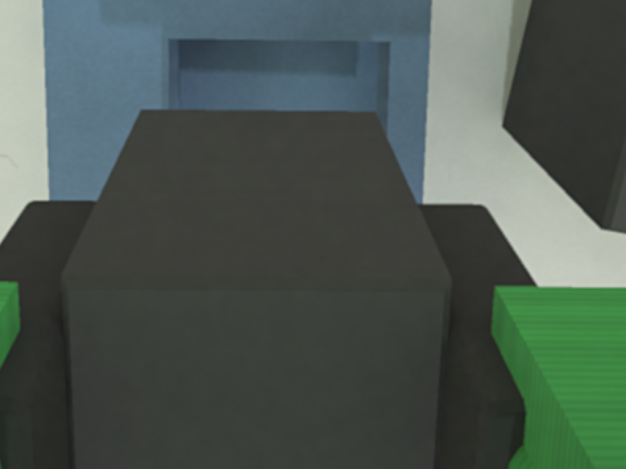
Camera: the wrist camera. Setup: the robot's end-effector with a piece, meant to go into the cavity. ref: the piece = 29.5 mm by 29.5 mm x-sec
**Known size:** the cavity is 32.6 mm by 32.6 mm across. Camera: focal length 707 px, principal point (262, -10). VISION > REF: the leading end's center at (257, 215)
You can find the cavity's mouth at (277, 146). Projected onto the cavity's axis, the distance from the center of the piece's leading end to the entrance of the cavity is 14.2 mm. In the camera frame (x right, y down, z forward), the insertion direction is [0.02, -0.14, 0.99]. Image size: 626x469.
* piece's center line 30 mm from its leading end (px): (255, 382)
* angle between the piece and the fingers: 0 degrees
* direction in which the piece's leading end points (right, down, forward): [0.00, -0.18, 0.98]
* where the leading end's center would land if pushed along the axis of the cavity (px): (259, 173)
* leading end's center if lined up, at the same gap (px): (278, 185)
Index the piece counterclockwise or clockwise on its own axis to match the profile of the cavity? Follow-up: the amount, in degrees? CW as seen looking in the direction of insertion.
0 degrees
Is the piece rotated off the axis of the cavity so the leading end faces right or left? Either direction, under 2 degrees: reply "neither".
neither
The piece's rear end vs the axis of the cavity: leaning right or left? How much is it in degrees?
right, 1 degree
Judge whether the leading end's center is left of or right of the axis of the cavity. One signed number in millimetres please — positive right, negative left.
-2.7
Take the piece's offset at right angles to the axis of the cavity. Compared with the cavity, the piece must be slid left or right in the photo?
Right
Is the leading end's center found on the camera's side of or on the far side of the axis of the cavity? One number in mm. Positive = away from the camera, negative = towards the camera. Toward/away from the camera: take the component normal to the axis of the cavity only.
4.2
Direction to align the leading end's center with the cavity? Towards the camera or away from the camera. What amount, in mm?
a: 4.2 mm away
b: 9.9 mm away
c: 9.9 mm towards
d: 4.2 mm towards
d
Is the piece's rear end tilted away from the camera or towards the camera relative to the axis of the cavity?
away
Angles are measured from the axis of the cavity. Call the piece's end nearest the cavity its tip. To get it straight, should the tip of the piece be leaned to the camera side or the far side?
Lean it 2° to the far side.
